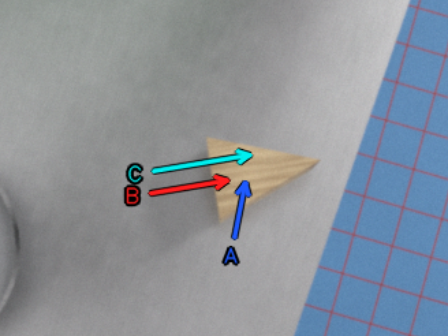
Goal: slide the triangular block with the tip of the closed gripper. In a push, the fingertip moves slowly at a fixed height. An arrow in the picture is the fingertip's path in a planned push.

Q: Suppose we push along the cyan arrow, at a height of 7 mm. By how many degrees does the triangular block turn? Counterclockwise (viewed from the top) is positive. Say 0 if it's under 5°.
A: -52
